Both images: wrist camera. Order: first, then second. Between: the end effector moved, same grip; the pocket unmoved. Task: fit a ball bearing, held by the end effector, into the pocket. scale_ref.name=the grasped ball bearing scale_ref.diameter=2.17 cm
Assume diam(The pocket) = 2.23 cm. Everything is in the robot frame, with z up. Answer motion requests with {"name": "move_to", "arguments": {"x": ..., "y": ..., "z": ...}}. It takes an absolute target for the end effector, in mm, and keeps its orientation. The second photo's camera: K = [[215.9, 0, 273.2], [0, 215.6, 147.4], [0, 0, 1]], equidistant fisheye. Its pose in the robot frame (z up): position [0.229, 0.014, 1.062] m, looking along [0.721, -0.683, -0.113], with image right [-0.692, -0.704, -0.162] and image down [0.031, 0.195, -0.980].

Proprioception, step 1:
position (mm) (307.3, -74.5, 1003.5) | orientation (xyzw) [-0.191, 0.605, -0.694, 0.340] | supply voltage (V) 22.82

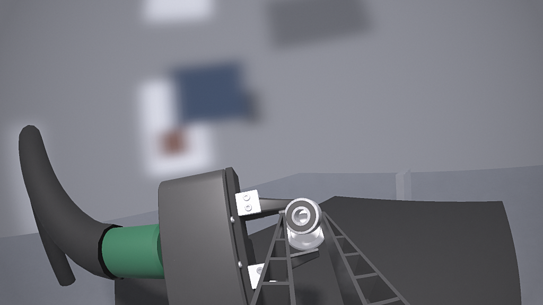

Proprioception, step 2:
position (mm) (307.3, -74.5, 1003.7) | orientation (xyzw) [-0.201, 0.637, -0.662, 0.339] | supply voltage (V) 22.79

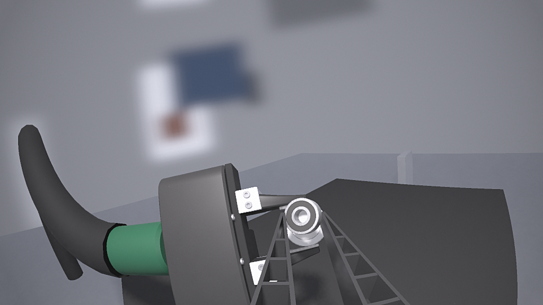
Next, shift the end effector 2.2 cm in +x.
{"name": "move_to", "arguments": {"x": 329.3, "y": -74.5, "z": 1003.7}}
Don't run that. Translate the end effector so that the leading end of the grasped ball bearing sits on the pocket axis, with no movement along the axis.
{"name": "move_to", "arguments": {"x": 306.0, "y": -72.4, "z": 999.1}}
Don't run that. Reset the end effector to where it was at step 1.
{"name": "move_to", "arguments": {"x": 307.3, "y": -74.5, "z": 1003.5}}
